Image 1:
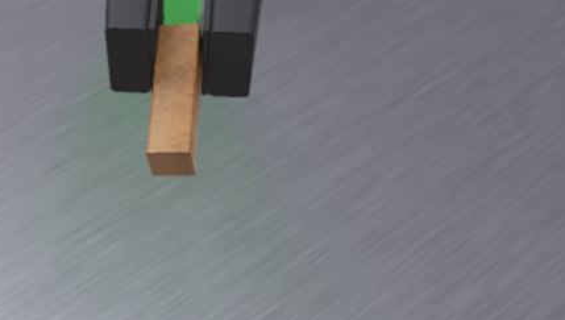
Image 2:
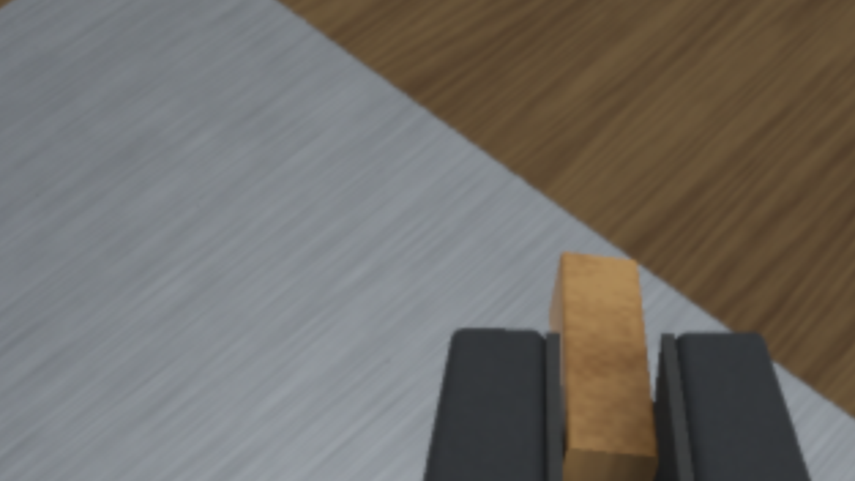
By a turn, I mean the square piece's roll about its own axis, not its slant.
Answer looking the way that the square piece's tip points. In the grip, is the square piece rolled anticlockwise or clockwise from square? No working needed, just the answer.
Clockwise
